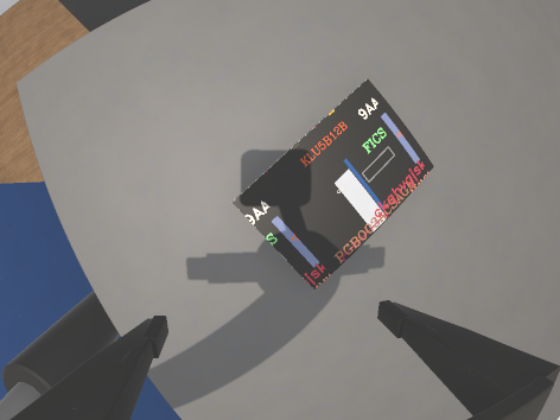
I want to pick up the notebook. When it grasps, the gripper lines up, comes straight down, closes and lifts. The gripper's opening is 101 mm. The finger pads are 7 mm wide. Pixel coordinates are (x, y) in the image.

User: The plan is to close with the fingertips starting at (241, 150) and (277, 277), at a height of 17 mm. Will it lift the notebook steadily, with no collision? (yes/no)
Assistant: no
